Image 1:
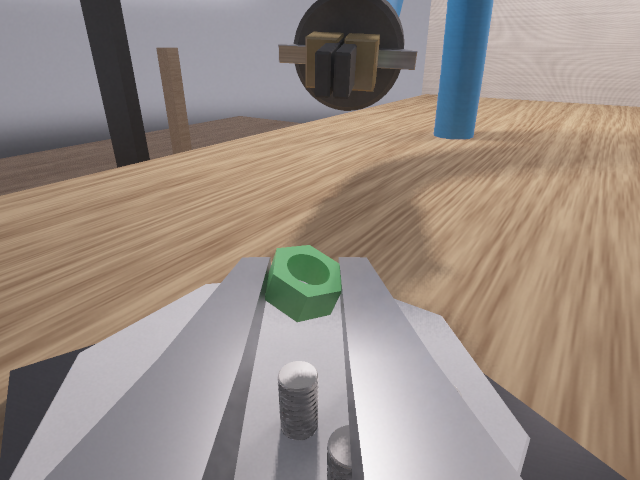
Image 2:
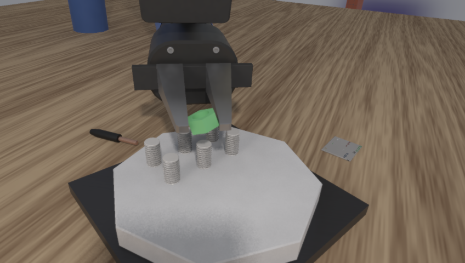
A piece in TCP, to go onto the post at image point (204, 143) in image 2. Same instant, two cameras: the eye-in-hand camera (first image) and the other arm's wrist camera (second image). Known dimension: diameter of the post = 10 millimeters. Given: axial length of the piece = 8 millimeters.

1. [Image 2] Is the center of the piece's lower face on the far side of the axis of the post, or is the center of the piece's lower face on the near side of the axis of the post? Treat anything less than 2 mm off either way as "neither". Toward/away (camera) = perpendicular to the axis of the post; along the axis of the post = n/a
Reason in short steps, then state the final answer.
Image 2: bottom at [205, 127], post at [204, 143]
Image 1: bottom at [298, 294], post at [298, 374]
Let g be the gap along the axis, d the offset away from image 2's camera, and s the offset to the right in image 2
s ≈ 0.8 mm
In image 2 it looks 9.1 mm out along the axis: 0.84 g + 0.54 d = 9.1
In image 1 it looks 18.3 mm out along the axis: 0.72 g - 0.69 d + 0.12 s = 18.3
Solving: g = 16.6 mm, d = -9.0 mm
So: near side
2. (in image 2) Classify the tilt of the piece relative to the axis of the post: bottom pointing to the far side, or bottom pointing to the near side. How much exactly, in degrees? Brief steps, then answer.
Bottom at [205, 127]
10 mm back along its center line: [199, 112]
If it were straight, that would be at [205, 112]
The difference has a component of 1.1 px to the far side
At about 0.8 px/mm, that's 1.1 / 0.8 = 1.4 mm
Its rear end leans asin(1.4 / 10) = 8° that way, so its bottom points to the near side
So: 8 deg to the near side
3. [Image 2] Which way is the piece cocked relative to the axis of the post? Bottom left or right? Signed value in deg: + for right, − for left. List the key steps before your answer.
Bottom at [205, 127]
10 mm back along its center line: [199, 112]
If it were straight, that would be at [205, 112]
The difference has a component of 5.7 px left
At about 1.75 px/mm, that's 5.7 / 1.75 = 3.3 mm
Its rear end leans asin(3.3 / 10) = 19° that way, so its bottom points right
So: 19
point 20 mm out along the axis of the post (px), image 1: [295, 305]
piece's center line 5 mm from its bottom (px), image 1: [304, 279]
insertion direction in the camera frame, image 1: [0.00, 0.90, 0.43]
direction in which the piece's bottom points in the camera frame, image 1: [-0.31, 0.77, 0.56]
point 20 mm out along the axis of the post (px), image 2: [203, 115]
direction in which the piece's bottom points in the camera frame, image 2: [0.30, 0.88, 0.38]
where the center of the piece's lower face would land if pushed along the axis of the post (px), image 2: [205, 151]
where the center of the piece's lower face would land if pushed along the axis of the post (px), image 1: [299, 348]
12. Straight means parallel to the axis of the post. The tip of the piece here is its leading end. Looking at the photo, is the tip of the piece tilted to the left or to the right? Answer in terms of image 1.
To the left.
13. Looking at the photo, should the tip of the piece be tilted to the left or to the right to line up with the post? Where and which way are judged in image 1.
To the right.
